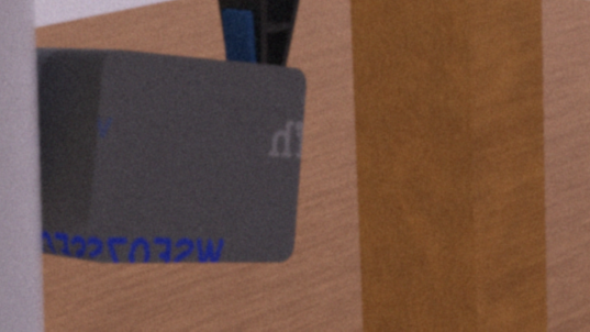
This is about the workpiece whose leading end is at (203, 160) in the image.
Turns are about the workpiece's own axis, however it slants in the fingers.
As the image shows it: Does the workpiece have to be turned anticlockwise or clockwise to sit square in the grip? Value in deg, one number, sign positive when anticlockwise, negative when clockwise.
15

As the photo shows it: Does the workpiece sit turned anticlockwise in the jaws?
no

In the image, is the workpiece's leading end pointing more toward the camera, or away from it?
toward

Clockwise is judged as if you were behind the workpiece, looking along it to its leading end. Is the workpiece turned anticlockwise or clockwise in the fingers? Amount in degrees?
anticlockwise, 15°
